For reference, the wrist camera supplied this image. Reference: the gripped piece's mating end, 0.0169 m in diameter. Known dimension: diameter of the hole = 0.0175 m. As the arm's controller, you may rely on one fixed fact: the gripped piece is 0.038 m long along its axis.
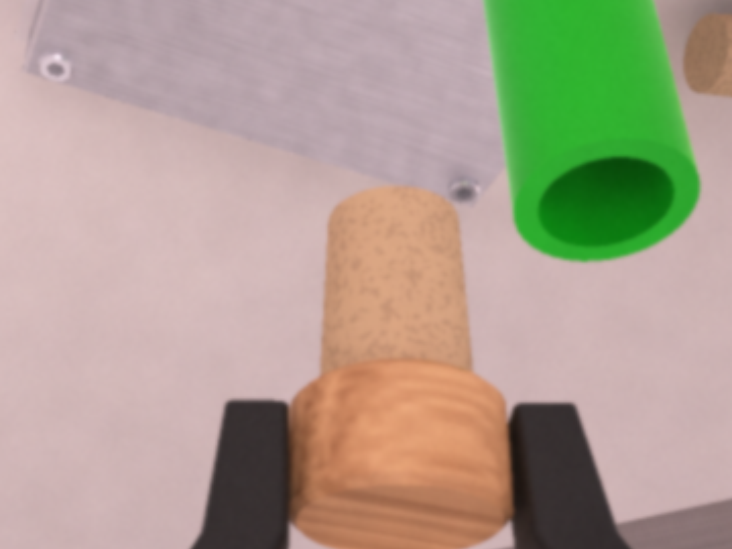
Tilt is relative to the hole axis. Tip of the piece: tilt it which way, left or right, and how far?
3° to the left
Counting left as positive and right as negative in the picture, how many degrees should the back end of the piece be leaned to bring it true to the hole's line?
-3°
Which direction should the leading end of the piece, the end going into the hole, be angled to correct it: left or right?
left
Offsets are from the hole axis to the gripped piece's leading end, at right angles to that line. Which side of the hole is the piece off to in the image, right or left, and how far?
Left, 26.0 mm
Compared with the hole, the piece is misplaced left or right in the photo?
Left
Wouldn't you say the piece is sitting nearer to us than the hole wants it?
Yes
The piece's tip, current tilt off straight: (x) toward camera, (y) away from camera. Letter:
x
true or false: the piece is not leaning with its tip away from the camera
true
